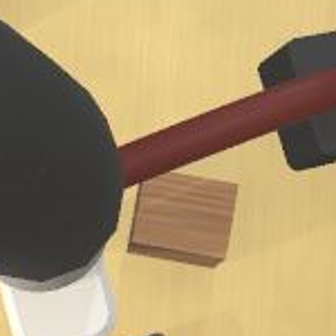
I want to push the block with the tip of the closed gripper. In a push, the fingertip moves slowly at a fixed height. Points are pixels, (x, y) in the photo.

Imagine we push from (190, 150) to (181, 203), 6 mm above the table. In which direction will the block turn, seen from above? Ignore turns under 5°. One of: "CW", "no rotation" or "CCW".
no rotation

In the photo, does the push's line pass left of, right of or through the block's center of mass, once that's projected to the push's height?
Through it

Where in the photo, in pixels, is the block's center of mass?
(180, 219)
